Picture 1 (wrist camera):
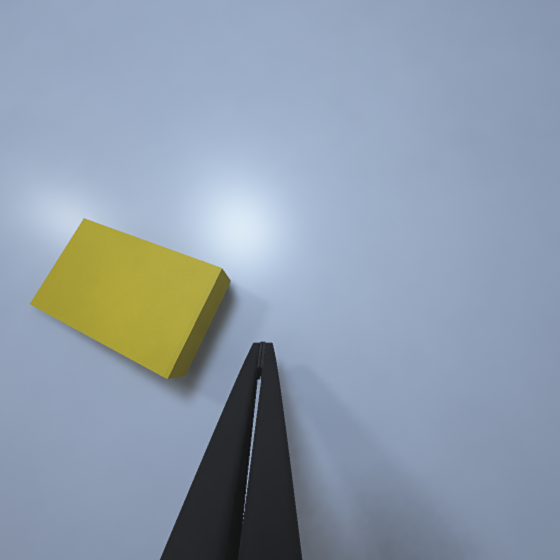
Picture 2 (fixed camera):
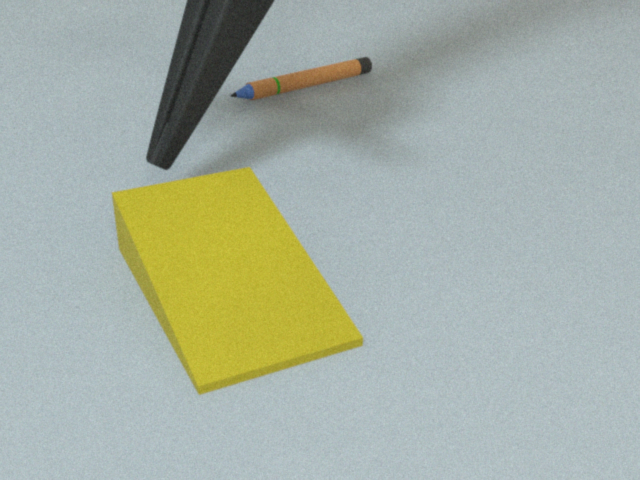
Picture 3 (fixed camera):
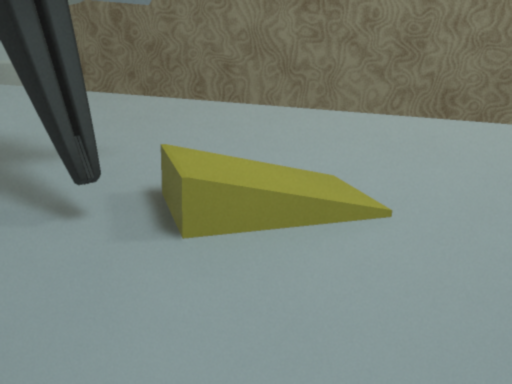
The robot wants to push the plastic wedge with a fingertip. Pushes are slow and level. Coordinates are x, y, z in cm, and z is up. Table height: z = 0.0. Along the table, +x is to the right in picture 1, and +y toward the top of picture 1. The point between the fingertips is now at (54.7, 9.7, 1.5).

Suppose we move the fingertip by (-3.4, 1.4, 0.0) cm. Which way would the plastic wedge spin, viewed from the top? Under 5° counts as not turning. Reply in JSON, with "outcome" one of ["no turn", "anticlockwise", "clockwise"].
{"outcome": "no turn"}
